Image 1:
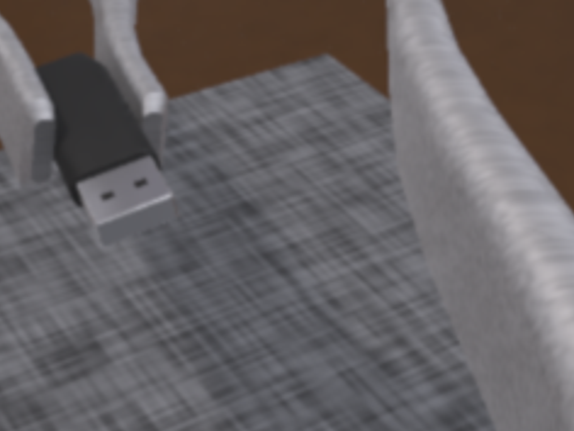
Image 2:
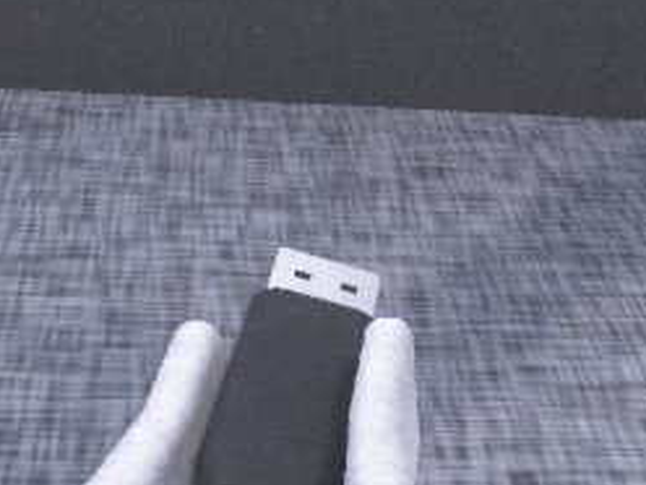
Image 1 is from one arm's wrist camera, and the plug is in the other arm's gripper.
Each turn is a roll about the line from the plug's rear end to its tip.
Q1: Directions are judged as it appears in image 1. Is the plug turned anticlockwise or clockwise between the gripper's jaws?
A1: Anticlockwise
